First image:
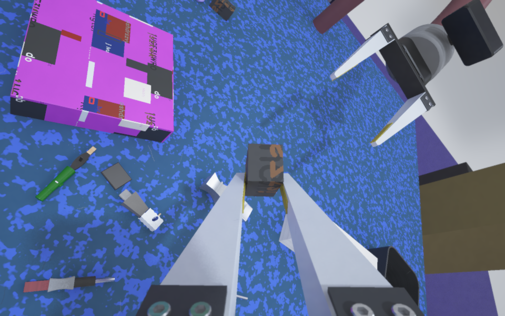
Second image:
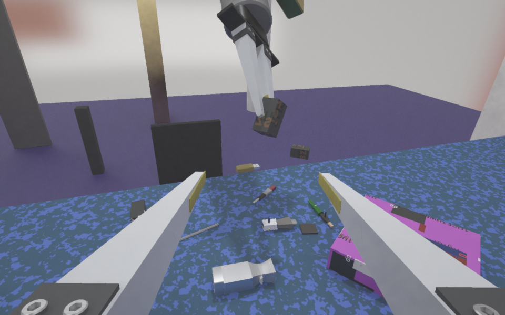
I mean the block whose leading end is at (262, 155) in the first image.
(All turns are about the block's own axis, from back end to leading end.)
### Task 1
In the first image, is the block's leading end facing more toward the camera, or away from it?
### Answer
away
